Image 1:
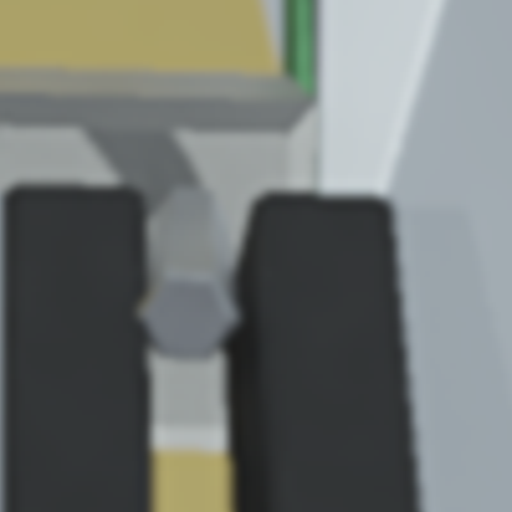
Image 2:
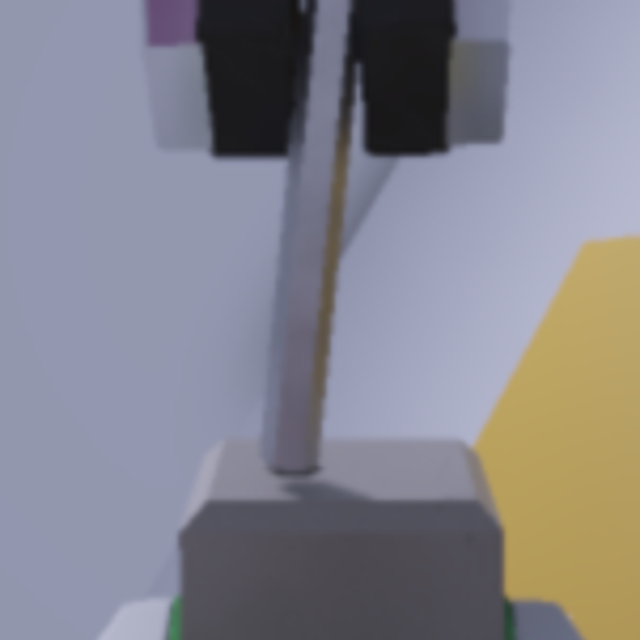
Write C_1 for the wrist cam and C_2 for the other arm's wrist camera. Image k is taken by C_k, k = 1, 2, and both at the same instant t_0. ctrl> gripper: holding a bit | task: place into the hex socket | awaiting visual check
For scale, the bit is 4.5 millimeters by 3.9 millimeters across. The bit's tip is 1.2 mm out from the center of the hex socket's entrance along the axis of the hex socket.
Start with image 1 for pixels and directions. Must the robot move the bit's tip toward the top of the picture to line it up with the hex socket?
no
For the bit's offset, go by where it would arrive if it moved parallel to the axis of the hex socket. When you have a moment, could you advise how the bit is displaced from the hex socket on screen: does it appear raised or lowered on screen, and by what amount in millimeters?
Raised, 3.4 mm
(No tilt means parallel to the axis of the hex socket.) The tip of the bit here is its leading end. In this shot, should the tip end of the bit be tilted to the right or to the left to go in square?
It should be tilted to the left.
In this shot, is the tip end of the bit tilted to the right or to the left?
It's tilted to the right.
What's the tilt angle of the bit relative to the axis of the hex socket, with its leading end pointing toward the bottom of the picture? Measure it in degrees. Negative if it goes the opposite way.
3.2
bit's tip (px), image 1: (191, 220)
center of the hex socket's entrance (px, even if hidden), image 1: (180, 272)
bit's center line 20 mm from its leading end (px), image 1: (189, 264)
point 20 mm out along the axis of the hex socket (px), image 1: (214, 344)
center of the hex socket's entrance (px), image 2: (295, 468)
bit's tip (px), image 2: (288, 464)
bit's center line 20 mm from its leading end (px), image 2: (313, 206)
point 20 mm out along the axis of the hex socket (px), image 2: (294, 215)
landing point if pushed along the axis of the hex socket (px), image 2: (288, 480)
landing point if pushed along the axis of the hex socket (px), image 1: (189, 216)
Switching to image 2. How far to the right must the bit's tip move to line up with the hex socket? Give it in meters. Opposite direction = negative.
0.0005
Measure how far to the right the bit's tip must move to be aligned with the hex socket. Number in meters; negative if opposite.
0.0005
